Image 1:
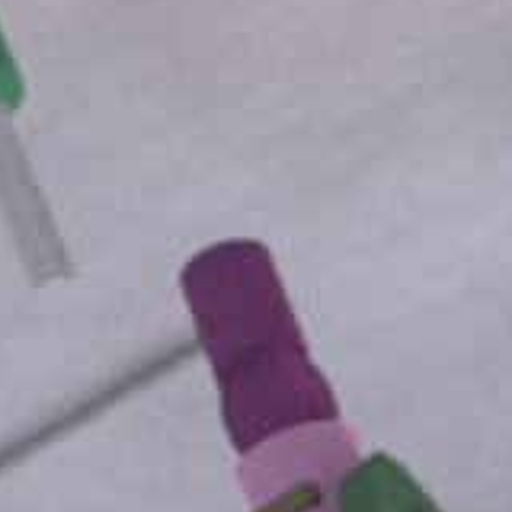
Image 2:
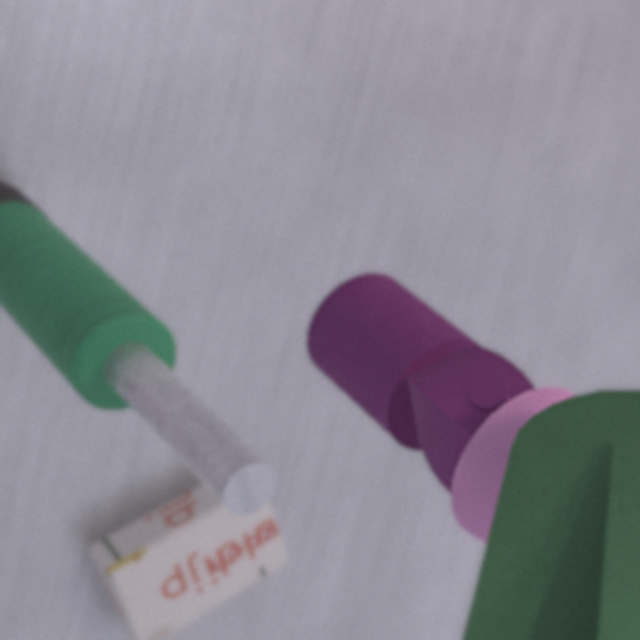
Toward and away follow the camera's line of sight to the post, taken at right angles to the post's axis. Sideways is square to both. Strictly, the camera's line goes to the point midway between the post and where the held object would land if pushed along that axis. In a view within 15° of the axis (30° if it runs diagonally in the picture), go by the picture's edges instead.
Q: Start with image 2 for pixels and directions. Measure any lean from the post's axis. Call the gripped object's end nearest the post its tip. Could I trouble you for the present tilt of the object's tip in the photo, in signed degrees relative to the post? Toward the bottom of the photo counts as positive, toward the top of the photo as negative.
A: -2°

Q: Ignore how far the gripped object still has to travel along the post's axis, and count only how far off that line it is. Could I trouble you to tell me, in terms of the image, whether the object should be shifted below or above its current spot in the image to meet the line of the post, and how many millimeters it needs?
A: Below, 17 mm

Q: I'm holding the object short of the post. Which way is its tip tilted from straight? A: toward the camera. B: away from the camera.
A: A
